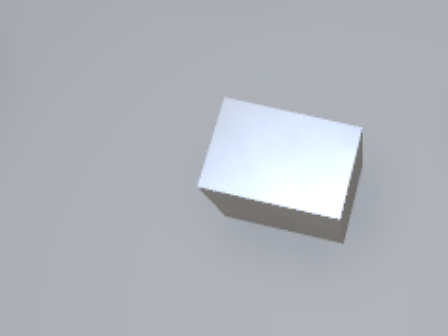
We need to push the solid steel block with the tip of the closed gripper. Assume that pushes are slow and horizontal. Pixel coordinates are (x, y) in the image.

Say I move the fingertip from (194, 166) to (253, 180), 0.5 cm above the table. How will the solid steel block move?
It slides along with almost no turn.
